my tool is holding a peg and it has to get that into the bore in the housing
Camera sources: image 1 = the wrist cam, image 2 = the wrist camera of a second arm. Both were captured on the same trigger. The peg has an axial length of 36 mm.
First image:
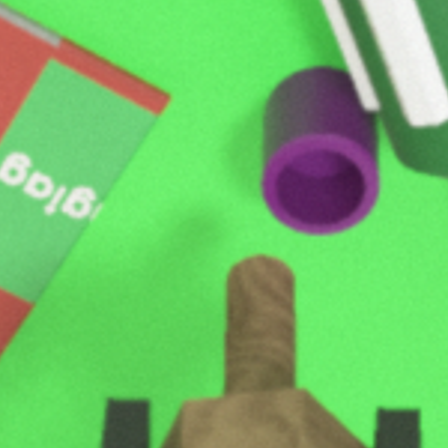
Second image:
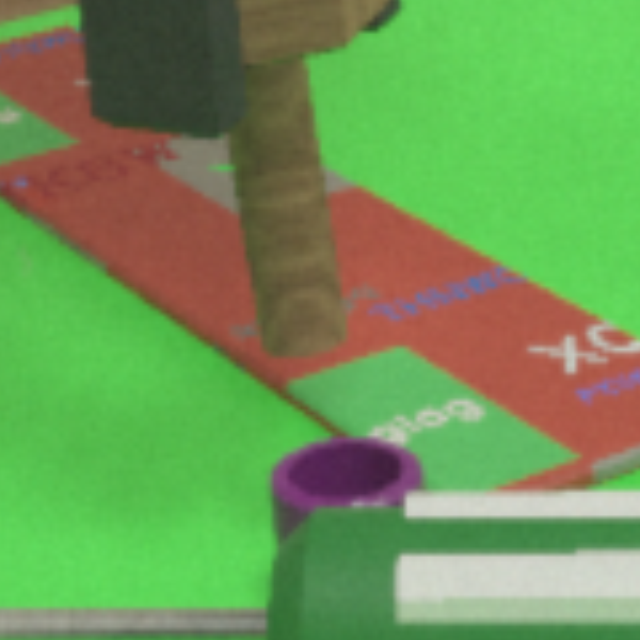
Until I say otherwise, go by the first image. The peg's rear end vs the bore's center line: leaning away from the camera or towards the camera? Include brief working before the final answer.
Tip at (261, 281)
20 mm back along its center line: (260, 415)
If it were straight, that would be at (256, 403)
The difference has a component of 12.0 px away from the camera
At about 8.06 px/mm, that's 12.0 / 8.06 = 1.5 mm
Its rear end leans asin(1.5 / 20) = 4° that way, so its tip points towards the camera
Answer: away
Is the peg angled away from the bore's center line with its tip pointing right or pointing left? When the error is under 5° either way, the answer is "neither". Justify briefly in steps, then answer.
Tip at (261, 281)
20 mm back along its center line: (260, 415)
If it were straight, that would be at (256, 403)
The difference has a component of 3.9 px right
At about 10.42 px/mm, that's 3.9 / 10.42 = 0.4 mm
Its rear end leans asin(0.4 / 20) = 1° that way, so its tip points left
Answer: neither
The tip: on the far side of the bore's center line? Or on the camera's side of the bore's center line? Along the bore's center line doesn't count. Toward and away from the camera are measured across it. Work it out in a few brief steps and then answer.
The first image: tip at (261, 281), bore at (320, 188)
The second image: tip at (304, 339), bore at (345, 470)
Let g be the gap along the axis, d the offset away from the first image's camera, and s the offset to the right in the first image
s ≈ -6.0 mm
In the first image it looks 9.5 mm out along the axis: 0.54 g + 0.84 d + 0.02 s = 9.5
In the second image it looks 11.0 mm out along the axis: 0.88 g + 0.23 d - 0.42 s = 11.0
Solving: g = 8.0 mm, d = 6.3 mm
Answer: far side
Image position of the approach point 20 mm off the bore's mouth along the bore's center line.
(321, 301)
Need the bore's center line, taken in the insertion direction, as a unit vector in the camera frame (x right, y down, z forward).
[0.04, -0.66, 0.75]
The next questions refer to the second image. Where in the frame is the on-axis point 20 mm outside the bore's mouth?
(329, 243)
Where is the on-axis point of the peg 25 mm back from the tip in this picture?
(258, 49)
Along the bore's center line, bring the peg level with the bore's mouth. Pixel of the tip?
(311, 425)
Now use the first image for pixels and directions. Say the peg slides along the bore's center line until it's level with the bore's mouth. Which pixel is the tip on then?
(262, 237)
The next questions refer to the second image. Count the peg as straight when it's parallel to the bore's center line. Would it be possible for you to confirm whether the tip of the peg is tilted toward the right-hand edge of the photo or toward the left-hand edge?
It is tilted toward the right-hand edge.
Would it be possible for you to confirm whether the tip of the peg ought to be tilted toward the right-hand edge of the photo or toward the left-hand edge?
It ought to be tilted toward the left-hand edge.
